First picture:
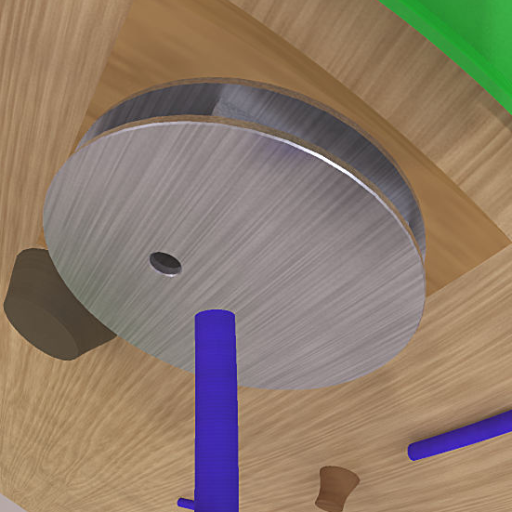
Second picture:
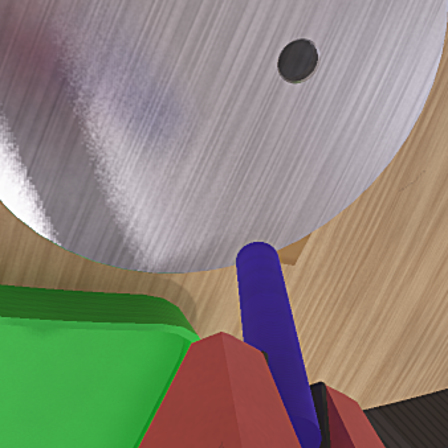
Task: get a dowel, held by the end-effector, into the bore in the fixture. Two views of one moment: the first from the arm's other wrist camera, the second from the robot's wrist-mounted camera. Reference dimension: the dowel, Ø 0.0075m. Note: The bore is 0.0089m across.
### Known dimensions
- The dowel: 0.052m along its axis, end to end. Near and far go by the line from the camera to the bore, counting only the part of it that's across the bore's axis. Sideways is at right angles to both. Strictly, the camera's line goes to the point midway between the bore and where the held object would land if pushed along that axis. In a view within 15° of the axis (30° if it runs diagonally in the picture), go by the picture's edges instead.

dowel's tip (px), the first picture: [214, 316]
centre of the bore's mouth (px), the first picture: [164, 264]
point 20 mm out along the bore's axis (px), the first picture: [137, 326]
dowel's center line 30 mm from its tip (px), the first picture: [216, 480]
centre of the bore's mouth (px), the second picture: [299, 61]
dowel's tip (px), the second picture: [257, 261]
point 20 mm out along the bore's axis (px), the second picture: [346, 98]
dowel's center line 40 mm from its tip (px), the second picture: [278, 386]
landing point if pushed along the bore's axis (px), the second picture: [207, 186]
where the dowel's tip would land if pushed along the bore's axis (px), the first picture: [247, 215]
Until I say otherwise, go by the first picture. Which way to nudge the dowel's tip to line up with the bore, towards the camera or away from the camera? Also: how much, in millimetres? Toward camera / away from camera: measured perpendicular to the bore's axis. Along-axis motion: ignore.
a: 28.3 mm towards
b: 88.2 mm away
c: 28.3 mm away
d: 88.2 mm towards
c
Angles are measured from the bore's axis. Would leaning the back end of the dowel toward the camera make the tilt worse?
No
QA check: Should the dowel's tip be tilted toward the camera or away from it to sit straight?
The tip should be tilted 10° away from the camera.
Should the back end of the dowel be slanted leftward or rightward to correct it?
It should be slanted leftward.
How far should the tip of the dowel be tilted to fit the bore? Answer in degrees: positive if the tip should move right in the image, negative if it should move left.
+20°
